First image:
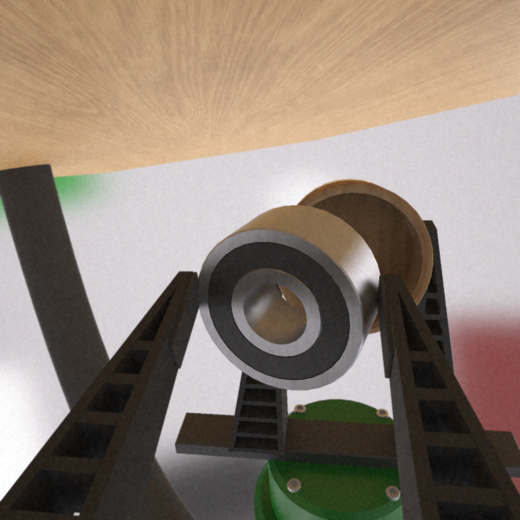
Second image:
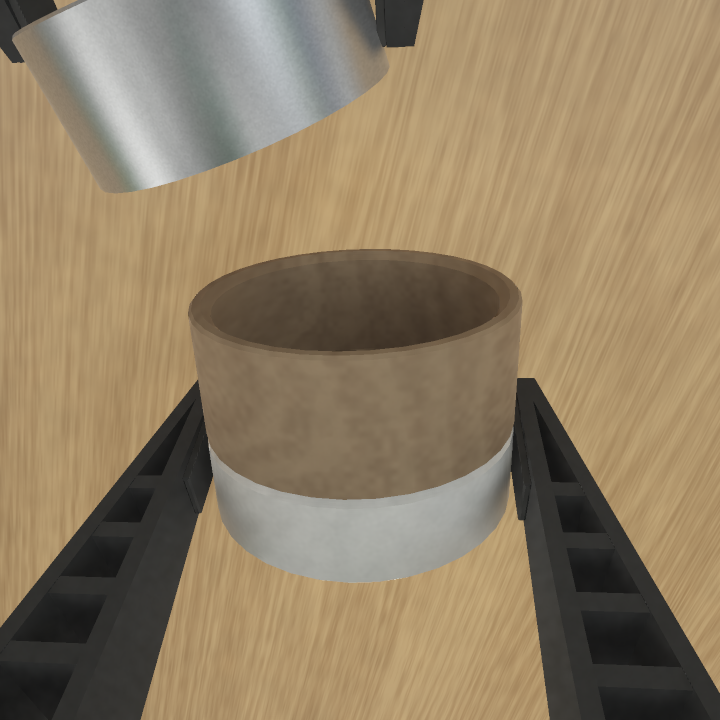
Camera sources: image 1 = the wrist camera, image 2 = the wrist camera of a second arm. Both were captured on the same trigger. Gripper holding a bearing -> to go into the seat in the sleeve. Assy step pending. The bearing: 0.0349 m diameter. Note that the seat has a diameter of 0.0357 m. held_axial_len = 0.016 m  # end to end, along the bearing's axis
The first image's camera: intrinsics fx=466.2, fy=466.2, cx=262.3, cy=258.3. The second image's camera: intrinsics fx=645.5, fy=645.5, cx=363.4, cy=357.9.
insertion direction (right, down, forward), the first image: [0.14, -0.20, 0.97]
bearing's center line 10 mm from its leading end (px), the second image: (202, 27)
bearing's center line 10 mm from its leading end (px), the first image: (285, 301)
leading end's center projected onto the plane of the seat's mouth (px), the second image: (261, 291)
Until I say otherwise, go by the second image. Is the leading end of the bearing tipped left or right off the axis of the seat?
right
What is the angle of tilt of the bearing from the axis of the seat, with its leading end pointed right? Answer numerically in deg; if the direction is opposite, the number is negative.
18
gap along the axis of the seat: 20 mm
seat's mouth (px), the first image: (351, 262)
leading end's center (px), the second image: (243, 120)
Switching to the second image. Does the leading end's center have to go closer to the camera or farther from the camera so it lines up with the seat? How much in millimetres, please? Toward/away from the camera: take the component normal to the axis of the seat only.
2 mm closer
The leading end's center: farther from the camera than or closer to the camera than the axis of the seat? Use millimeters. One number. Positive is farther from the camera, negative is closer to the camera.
2
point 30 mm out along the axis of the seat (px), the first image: (359, 293)
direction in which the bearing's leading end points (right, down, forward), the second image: [0.33, 0.78, 0.52]
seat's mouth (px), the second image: (354, 290)
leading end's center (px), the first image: (301, 281)
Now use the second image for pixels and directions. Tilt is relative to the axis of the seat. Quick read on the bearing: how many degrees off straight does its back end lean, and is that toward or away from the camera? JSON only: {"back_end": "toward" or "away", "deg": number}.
{"back_end": "toward", "deg": 7}
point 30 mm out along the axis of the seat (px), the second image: (343, 19)
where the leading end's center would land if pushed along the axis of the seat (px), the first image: (306, 262)
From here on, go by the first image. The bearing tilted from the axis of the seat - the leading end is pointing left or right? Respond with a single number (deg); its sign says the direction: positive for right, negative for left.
17
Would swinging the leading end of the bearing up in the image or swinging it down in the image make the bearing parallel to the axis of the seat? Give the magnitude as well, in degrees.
10 degrees down
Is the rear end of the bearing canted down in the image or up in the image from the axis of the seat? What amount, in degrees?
10 degrees down
